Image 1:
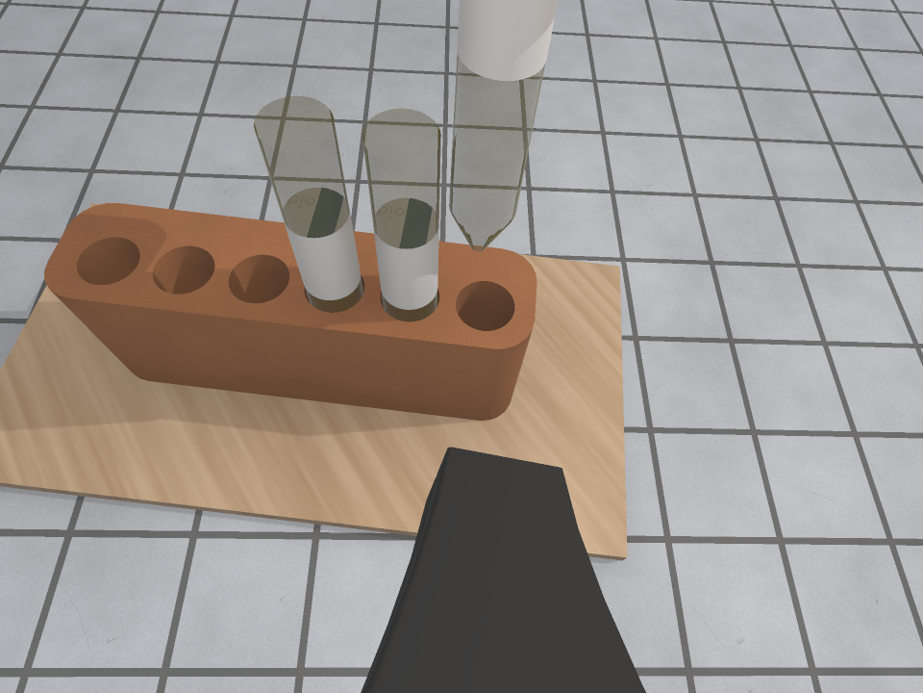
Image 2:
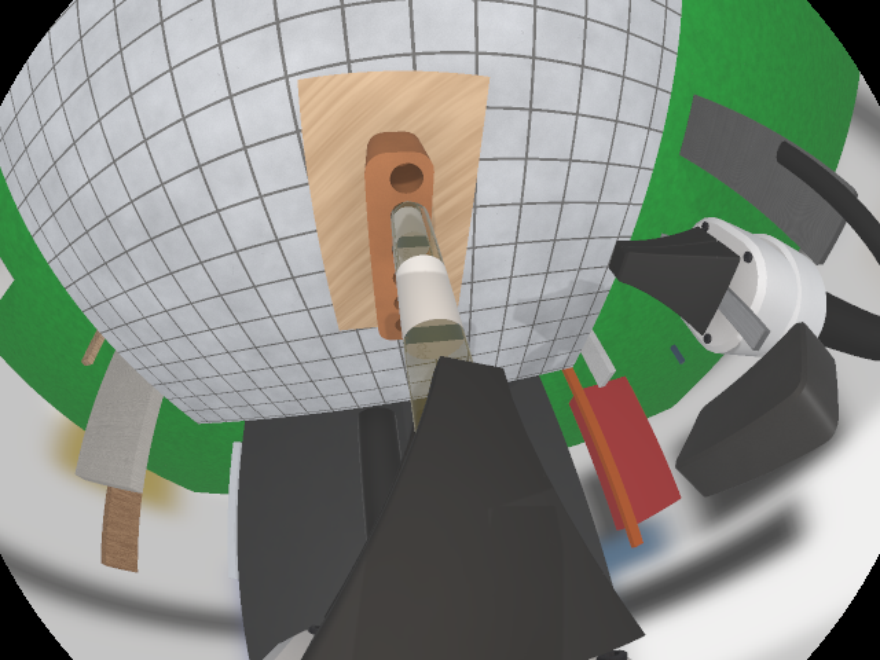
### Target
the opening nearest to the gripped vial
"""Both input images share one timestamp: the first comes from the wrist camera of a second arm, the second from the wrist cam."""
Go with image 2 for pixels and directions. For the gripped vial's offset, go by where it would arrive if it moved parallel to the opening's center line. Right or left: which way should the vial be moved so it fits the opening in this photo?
right
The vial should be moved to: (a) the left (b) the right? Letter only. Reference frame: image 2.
b
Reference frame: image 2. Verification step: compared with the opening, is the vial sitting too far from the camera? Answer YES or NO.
YES
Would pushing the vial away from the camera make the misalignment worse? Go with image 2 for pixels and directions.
Yes
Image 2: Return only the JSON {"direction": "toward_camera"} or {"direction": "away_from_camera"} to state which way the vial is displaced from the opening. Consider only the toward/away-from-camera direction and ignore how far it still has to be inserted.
{"direction": "away_from_camera"}
